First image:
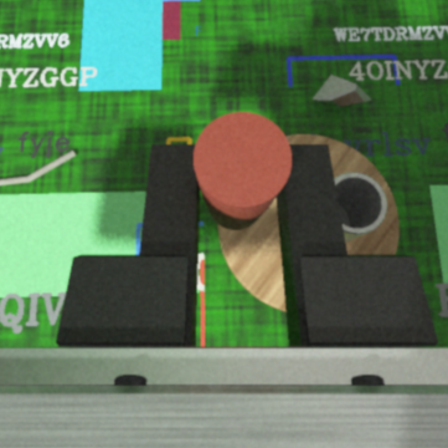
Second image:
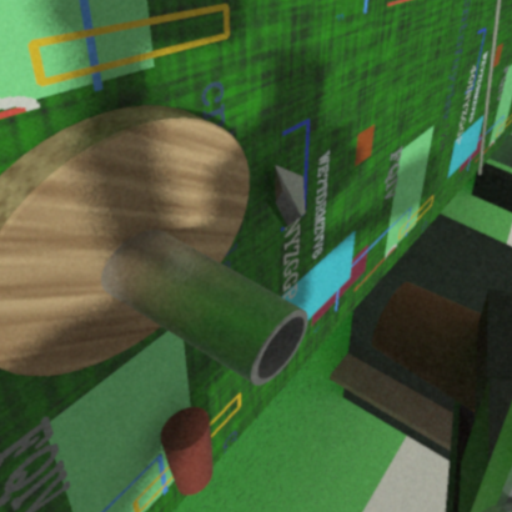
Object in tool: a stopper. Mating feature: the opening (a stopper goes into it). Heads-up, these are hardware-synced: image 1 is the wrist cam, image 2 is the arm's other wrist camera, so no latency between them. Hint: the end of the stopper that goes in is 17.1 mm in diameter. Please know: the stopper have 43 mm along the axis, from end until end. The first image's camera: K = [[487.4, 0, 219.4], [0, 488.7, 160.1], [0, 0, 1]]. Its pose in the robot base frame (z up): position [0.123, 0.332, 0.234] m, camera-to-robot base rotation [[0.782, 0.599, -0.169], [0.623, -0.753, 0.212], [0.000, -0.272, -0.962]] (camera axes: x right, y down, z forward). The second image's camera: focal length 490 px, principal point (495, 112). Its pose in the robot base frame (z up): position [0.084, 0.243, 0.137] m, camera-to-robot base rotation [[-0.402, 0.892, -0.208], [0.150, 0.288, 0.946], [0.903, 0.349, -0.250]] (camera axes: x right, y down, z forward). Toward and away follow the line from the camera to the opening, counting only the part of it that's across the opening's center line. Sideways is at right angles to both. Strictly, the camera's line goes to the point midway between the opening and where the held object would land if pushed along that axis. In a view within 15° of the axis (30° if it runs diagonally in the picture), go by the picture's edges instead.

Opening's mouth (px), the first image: (355, 202)
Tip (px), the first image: (235, 202)
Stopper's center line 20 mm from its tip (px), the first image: (238, 186)
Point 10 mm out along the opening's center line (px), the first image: (364, 196)
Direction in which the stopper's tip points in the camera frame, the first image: [0.00, 0.27, 0.96]
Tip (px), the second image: (392, 314)
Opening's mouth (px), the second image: (282, 346)
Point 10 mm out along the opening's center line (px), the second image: (310, 363)
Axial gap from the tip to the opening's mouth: 34.8 mm
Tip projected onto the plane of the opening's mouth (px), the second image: (267, 248)
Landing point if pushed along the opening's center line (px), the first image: (232, 222)
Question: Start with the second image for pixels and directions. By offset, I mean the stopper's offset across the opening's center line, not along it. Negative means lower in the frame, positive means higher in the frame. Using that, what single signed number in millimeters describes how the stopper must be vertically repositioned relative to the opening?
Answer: -17.8 mm
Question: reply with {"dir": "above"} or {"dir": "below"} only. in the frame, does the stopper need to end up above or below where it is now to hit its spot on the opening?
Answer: {"dir": "below"}
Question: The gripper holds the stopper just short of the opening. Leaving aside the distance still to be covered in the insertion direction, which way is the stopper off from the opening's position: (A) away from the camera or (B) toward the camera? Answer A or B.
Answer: B
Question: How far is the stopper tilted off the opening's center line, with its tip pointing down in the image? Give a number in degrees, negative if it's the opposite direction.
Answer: 0
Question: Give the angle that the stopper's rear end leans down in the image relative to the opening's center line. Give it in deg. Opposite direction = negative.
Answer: 0
